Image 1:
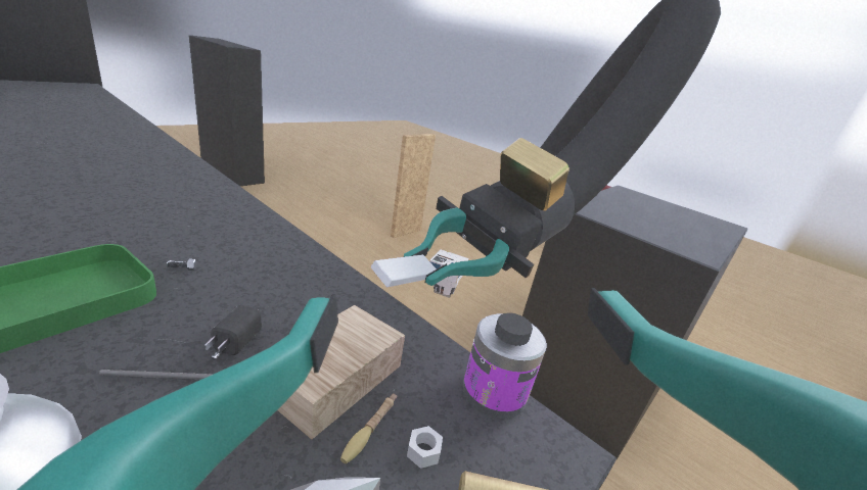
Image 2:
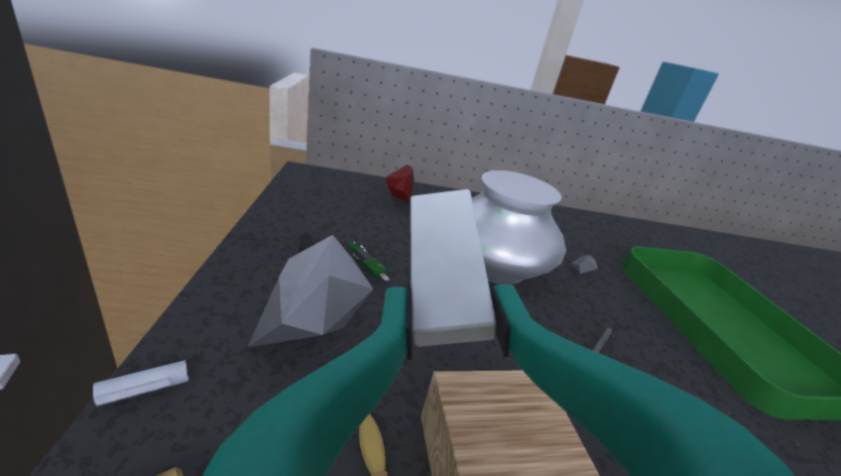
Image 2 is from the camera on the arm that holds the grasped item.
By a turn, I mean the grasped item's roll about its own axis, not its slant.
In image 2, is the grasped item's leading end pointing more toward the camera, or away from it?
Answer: Away
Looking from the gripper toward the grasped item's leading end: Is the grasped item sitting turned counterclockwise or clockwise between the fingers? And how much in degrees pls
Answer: 7° counterclockwise
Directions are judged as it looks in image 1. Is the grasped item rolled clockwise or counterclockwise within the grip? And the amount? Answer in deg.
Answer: 7° clockwise
